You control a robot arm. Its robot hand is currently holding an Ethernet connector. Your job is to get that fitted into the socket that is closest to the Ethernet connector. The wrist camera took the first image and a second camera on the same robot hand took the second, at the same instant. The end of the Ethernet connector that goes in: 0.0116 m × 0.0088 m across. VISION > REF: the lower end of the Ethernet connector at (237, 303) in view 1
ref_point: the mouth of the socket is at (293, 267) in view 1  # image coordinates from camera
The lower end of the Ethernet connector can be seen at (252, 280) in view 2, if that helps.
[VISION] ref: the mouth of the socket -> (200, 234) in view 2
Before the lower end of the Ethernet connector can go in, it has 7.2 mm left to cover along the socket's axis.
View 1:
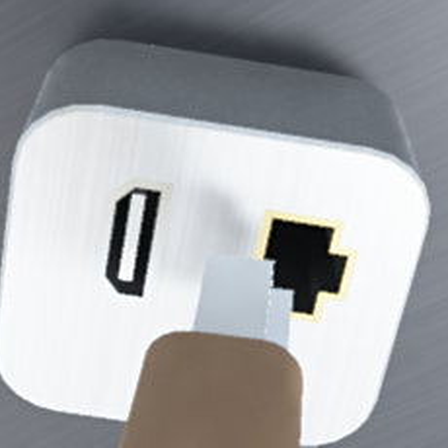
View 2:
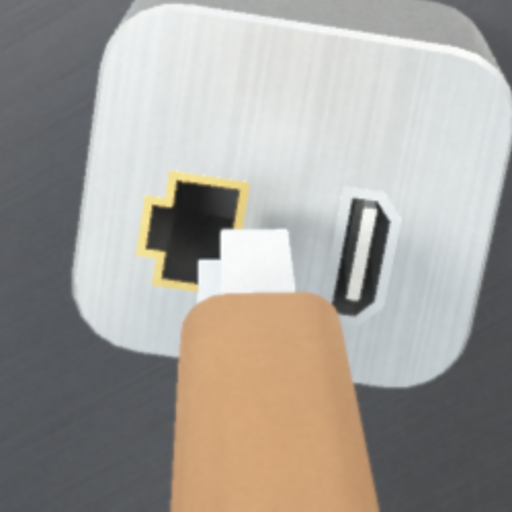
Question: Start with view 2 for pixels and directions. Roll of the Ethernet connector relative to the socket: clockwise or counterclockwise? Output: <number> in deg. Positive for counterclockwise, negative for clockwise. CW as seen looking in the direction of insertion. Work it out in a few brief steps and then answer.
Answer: Across its leading end, its midline runs from (209, 281) to (295, 279)
Matched to the socket, that would run from (209, 276) to (294, 284)
So it's rolled about 7° counterclockwise
Final answer: +7

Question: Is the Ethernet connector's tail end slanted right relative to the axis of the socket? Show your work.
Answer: Leading end at (252, 280)
20 mm back along its center line: (261, 423)
If it were straight, that would be at (237, 419)
The difference has a component of 24.5 px right
At about 12.11 px/mm, that's 24.5 / 12.11 = 2.0 mm
Its tail end leans asin(2.0 / 20) = 6° that way, so its leading end points left
Final answer: Yes

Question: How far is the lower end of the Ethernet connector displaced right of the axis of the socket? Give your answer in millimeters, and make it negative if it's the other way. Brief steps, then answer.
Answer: Leading end at (252, 280), socket at (200, 234)
Gap along the axis ≈ 7.2 mm
Pushed straight in, it lands at (256, 242)
Its miss has a component of 56.6 px right
Scale that way ≈ 9.1 px/mm
Offset = 56.6 / 9.1 = 6.2 mm
Final answer: +6.2

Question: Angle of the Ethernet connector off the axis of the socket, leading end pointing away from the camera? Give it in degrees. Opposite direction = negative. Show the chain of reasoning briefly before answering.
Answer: If it were straight, the Ethernet connector would be seen about 32° from end-on
It's seen about 33° from end-on
Its tail end leans 33 - 32 = 1° farther from the camera, so its leading end points closer to the camera
Final answer: -1

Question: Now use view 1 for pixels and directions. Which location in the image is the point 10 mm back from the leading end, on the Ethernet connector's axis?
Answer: (226, 373)

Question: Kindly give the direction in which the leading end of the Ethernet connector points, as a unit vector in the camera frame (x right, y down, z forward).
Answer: [0.12, -0.33, 0.94]

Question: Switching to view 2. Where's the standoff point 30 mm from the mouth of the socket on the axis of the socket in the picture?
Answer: (157, 434)

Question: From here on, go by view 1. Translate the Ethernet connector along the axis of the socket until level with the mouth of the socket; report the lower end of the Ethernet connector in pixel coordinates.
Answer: (237, 259)
